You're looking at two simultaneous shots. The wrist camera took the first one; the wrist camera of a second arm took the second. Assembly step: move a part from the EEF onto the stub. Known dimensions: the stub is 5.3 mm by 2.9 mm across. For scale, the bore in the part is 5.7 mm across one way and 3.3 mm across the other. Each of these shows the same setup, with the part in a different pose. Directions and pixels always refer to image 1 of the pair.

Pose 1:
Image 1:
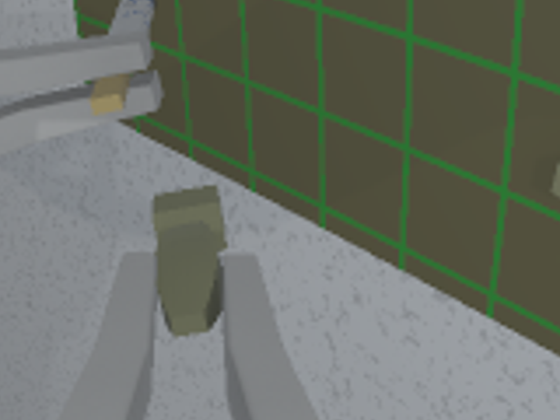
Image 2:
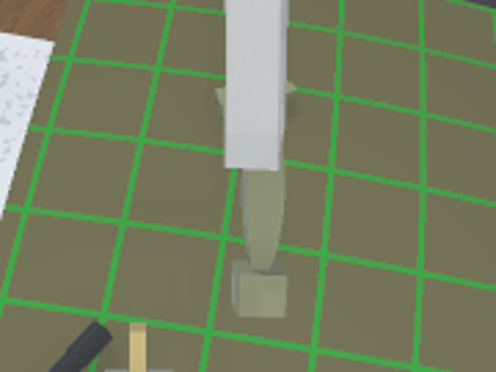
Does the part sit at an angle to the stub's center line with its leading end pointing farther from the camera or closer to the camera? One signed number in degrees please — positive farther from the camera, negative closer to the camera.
0
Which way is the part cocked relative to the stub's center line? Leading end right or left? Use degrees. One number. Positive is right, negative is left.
-1
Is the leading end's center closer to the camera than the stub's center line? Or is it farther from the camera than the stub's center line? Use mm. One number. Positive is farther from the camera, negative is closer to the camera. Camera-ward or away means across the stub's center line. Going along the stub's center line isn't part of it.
17.6
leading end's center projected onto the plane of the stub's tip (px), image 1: [189, 211]

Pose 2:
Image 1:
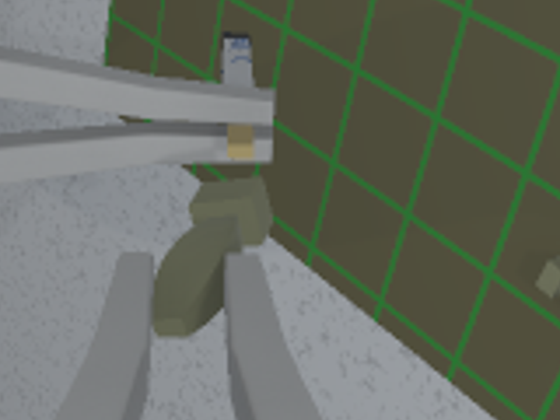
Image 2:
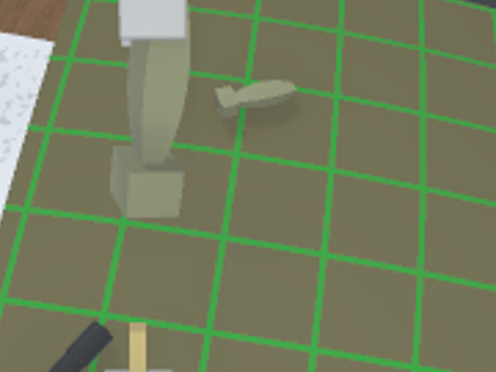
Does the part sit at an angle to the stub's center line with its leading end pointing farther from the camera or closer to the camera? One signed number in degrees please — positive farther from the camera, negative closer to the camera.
-4
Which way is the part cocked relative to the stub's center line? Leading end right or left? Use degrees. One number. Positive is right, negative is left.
16
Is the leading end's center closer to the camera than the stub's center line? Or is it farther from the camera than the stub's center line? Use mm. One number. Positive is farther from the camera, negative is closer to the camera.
0.8
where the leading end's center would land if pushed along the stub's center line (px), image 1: [236, 155]

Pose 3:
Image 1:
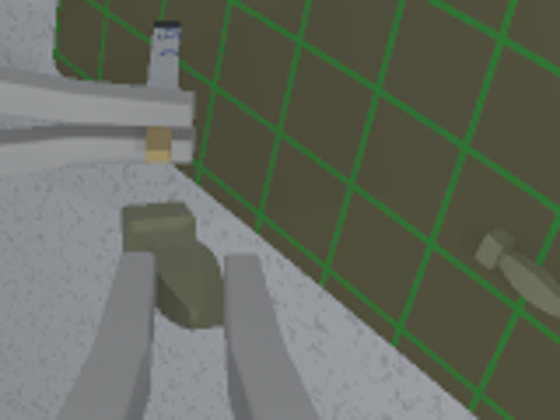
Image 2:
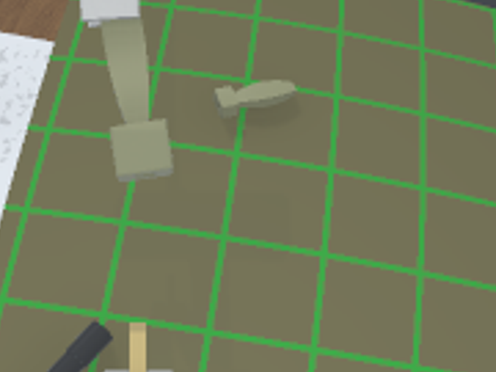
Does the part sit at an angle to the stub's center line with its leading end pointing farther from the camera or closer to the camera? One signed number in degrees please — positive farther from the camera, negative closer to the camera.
10
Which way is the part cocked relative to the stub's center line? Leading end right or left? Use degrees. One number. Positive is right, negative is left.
-13
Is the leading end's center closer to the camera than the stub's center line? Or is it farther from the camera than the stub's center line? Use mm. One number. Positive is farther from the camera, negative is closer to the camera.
1.2
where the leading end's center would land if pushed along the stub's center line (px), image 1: [157, 162]

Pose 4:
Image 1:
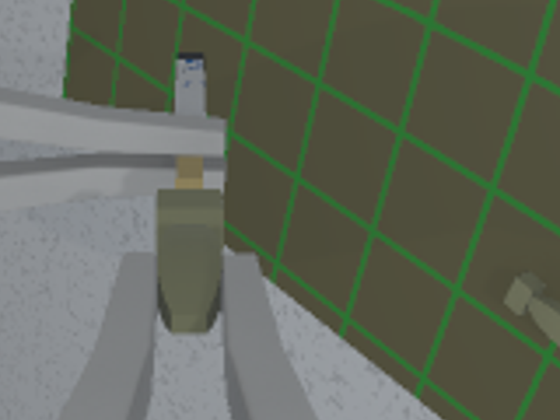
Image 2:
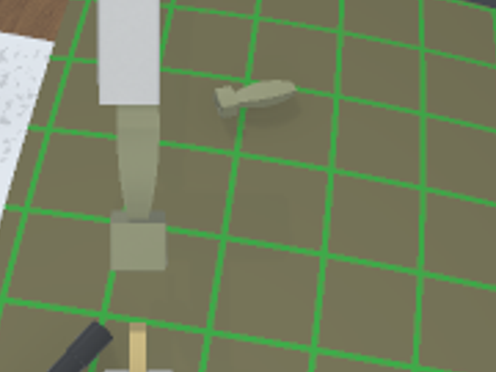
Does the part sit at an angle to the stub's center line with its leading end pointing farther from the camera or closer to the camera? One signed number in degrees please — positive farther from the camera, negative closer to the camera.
0
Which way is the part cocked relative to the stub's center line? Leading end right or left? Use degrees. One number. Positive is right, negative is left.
0
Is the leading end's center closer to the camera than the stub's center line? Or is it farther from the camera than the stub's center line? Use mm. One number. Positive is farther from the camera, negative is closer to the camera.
0.0
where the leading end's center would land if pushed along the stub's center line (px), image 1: [189, 186]

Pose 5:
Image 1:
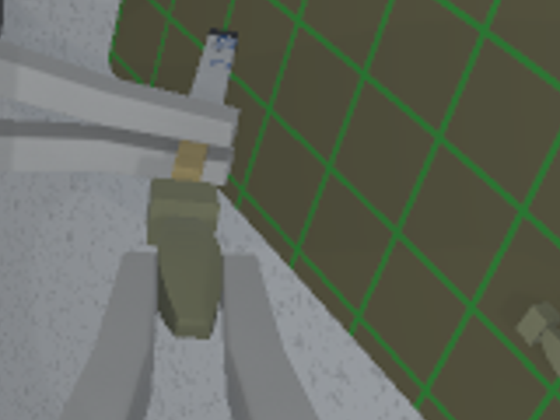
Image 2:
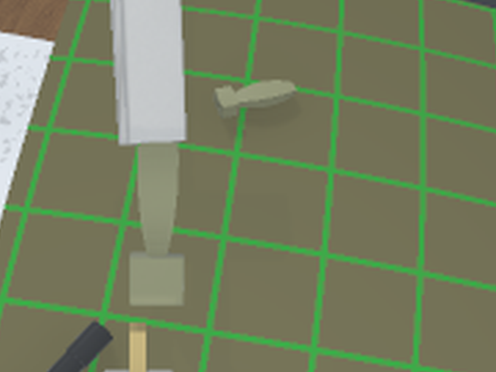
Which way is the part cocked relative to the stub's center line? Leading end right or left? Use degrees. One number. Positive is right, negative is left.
-9
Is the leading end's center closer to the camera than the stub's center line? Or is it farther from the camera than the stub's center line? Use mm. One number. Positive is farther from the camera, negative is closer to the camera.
3.2
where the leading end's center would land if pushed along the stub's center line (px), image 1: [183, 190]
